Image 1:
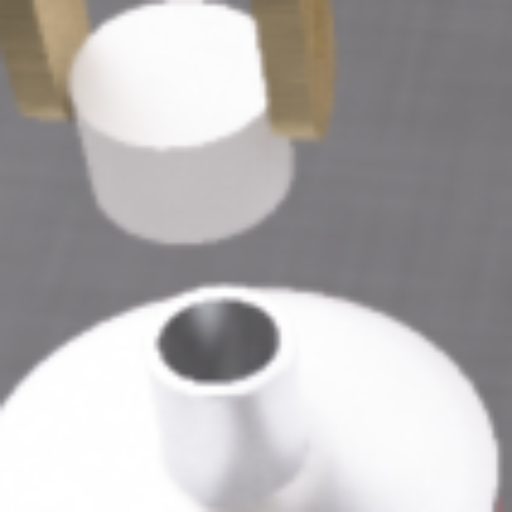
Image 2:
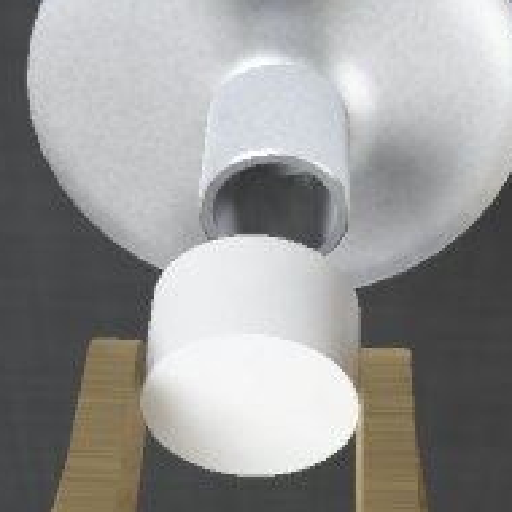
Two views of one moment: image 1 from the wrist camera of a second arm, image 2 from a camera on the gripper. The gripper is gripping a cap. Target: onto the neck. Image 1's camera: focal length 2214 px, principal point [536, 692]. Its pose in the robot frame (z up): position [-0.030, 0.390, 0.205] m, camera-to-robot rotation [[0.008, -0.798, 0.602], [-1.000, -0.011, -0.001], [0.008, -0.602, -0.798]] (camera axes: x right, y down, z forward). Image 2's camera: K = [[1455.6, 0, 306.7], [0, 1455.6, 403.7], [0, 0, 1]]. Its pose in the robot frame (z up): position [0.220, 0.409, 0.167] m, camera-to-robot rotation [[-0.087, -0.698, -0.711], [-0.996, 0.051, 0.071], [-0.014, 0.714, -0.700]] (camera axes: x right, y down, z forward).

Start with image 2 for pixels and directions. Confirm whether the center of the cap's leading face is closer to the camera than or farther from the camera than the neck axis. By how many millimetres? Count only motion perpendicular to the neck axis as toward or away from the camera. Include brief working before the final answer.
Image 2: leading end at [256, 309], neck at [274, 214]
Image 1: leading end at [193, 173], neck at [218, 340]
Let g be the gap along the axis, d the offset away from image 2's camera, and s the offset to the right in image 2
s ≈ -1.3 mm
In image 2 it looks 8.6 mm out along the axis: 0.62 g + 0.79 d + 0.01 s = 8.6
In image 1 it looks 15.5 mm out along the axis: 0.72 g - 0.65 d - 0.23 s = 15.5
Solving: g = 18.1 mm, d = -3.3 mm
Answer: closer, 3.3 mm
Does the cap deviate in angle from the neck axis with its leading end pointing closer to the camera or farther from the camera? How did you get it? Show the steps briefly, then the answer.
If it were straight, the cap would be seen about 42° from end-on
It's seen about 46° from end-on
Its back end leans 46 - 42 = 4° farther from the camera, so its leading end points closer to the camera
Answer: closer
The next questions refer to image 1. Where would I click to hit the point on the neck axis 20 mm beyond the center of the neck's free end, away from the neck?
[195, 180]
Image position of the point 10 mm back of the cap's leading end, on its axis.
[177, 89]
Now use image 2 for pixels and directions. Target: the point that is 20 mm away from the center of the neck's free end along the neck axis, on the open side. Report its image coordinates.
[268, 350]
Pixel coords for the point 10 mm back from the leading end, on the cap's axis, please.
[250, 392]
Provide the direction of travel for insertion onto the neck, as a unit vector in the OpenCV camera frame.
[0.01, -0.71, 0.70]
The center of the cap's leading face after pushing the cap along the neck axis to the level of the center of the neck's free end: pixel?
[263, 187]
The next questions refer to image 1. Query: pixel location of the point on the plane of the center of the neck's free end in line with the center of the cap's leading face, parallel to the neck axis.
[214, 316]
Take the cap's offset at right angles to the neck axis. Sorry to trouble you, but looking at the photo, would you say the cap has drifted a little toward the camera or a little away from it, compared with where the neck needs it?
away
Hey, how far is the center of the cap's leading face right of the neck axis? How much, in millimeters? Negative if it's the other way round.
-0.1
